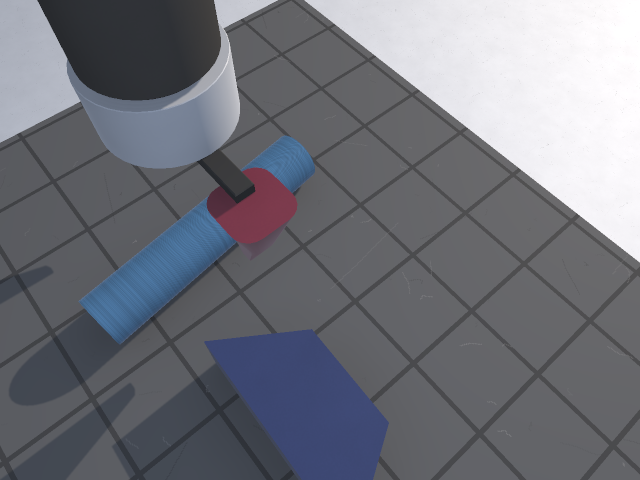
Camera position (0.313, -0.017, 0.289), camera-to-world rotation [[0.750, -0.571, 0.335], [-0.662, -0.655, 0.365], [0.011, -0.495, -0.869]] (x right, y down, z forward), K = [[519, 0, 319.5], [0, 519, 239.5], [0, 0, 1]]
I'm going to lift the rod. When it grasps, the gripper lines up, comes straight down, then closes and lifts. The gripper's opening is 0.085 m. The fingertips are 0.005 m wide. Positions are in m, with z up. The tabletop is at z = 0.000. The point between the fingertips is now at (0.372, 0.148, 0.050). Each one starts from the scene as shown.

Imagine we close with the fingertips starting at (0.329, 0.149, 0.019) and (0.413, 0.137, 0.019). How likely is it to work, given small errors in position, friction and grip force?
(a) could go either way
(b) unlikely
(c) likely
b

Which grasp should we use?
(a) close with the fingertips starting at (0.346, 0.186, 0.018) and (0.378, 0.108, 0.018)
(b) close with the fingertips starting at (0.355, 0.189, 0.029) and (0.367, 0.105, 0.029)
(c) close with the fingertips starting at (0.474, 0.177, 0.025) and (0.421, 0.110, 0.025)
(a)

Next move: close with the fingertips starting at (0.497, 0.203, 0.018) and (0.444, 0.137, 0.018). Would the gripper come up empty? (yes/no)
yes

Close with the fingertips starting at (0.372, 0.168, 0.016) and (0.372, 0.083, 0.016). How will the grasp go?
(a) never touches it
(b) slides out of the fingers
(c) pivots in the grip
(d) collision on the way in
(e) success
e

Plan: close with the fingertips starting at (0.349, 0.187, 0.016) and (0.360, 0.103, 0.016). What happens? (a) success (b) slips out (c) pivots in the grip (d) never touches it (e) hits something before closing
a

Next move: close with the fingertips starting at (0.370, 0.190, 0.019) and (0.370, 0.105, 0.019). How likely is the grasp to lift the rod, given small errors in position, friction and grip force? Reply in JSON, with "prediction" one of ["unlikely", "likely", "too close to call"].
{"prediction": "likely"}

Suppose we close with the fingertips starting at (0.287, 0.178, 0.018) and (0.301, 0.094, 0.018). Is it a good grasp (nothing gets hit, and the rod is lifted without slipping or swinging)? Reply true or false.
true

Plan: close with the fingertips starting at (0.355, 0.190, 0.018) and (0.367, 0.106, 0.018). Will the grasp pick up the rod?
Yes.
